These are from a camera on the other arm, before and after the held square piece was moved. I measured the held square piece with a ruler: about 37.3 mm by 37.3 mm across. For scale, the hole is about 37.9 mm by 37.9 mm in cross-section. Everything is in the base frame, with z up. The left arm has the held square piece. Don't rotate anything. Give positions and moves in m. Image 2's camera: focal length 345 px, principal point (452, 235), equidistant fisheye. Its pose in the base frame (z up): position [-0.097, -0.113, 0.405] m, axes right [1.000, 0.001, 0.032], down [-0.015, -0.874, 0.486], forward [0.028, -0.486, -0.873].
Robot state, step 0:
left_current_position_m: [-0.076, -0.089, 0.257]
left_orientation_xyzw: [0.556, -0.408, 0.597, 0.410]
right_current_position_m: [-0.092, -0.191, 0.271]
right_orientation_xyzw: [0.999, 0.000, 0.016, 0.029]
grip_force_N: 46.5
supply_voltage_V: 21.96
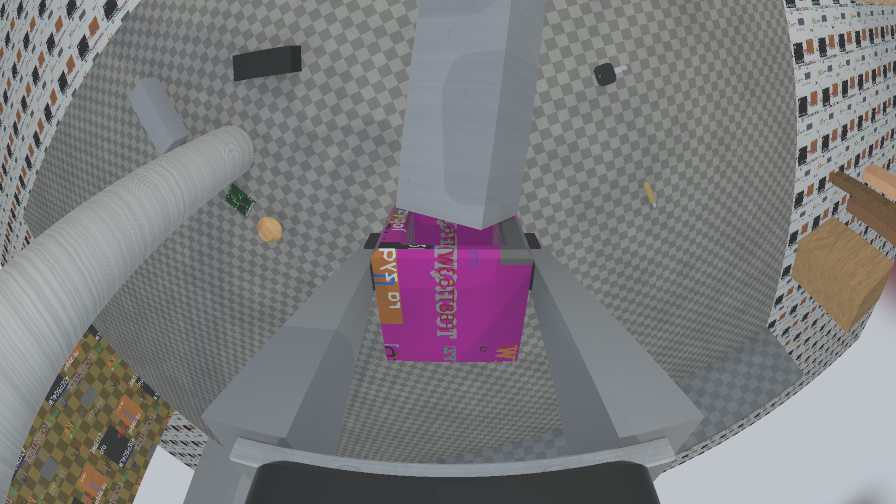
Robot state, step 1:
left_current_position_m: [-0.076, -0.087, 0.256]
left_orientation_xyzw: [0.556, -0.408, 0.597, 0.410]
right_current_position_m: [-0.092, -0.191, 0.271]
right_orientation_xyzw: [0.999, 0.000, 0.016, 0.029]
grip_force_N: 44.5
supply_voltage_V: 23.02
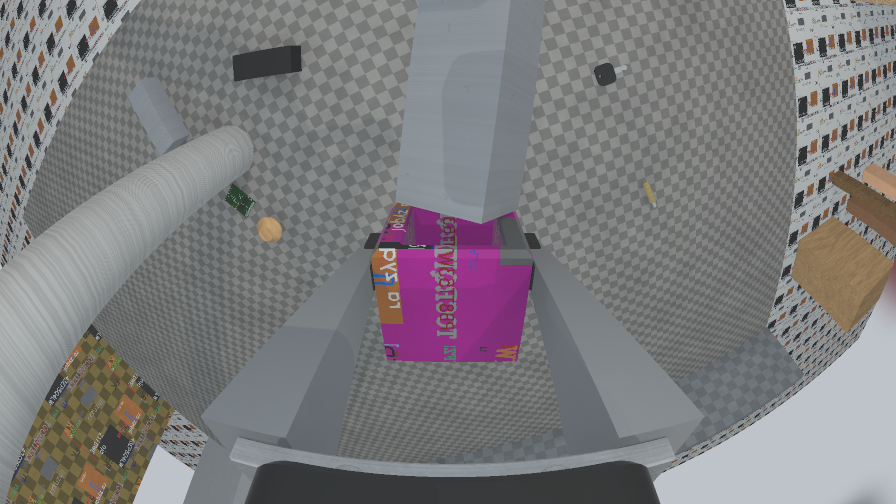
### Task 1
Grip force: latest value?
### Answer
44.5 N

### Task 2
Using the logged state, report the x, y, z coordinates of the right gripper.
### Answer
[-0.092, -0.191, 0.271]
